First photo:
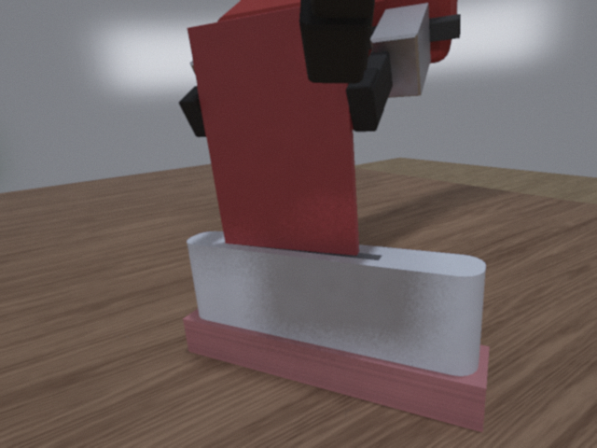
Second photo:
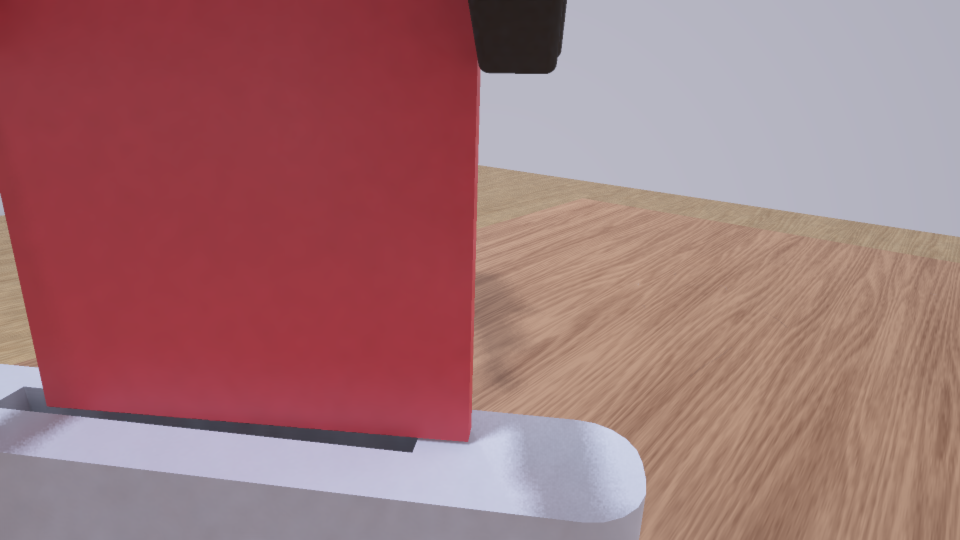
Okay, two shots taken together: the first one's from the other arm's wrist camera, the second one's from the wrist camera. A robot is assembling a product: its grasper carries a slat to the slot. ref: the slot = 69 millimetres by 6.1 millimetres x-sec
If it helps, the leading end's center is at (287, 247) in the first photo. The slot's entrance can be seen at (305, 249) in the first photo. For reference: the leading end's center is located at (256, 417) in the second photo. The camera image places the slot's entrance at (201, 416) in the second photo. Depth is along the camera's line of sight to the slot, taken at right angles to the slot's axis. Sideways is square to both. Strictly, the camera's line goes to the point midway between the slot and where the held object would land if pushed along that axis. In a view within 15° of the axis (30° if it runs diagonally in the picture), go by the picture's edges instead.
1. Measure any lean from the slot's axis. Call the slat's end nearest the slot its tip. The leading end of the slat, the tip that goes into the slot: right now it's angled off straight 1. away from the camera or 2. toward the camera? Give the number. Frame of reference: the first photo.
1

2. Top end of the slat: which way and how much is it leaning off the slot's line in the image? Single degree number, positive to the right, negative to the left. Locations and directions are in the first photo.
-2°

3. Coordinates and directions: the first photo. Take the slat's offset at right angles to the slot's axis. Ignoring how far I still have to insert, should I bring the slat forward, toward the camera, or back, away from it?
I should bring it forward.

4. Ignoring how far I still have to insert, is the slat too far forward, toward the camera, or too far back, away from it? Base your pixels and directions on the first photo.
It's too far back.

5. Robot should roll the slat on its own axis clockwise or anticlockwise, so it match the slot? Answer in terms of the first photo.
clockwise
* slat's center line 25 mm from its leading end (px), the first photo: (281, 195)
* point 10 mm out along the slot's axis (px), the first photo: (304, 228)
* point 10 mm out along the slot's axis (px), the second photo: (191, 359)
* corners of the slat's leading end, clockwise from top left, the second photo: (47, 407), (67, 395), (471, 428), (468, 442)
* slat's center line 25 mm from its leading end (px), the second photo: (240, 262)
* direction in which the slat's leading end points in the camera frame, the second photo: [-0.03, 0.96, 0.28]
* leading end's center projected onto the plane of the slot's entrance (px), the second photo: (256, 419)
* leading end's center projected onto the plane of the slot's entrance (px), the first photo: (288, 248)

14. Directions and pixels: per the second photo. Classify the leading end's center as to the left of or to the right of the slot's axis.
right
